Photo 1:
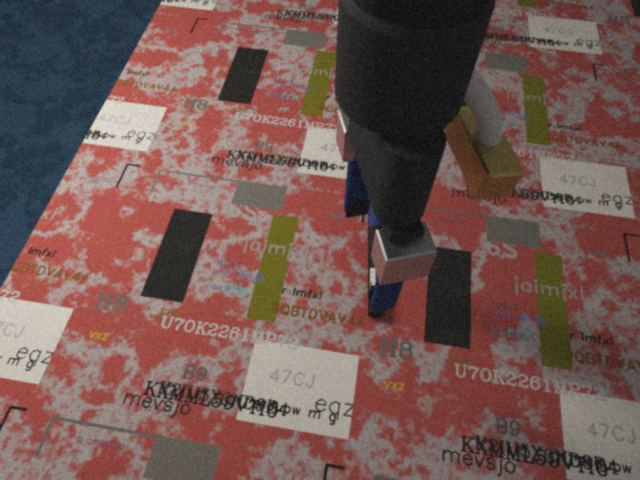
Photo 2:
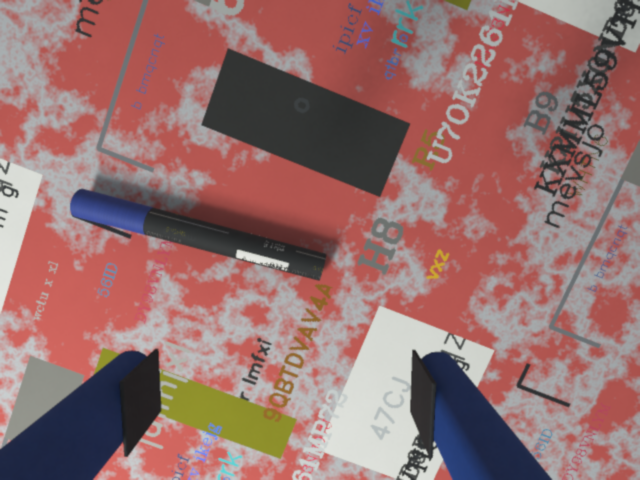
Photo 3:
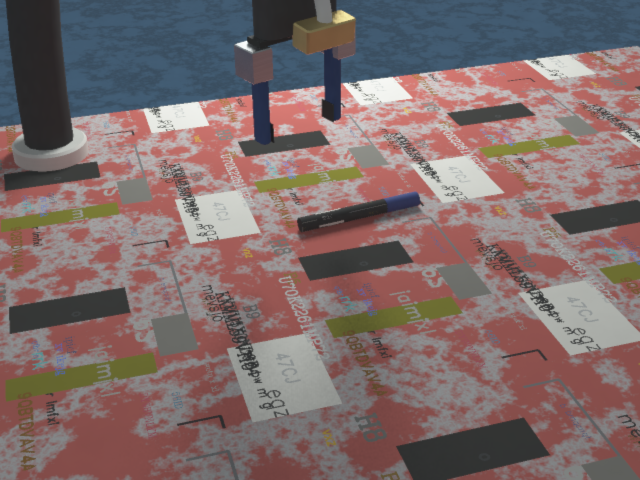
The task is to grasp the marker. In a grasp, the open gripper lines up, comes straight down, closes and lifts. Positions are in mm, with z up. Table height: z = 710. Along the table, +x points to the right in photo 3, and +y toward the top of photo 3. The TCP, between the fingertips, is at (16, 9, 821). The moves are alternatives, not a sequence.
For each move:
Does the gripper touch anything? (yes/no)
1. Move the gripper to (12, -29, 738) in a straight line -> no
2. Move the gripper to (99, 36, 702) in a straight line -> yes
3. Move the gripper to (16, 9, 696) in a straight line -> yes
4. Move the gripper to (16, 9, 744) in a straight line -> no
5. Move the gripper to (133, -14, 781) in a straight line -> no
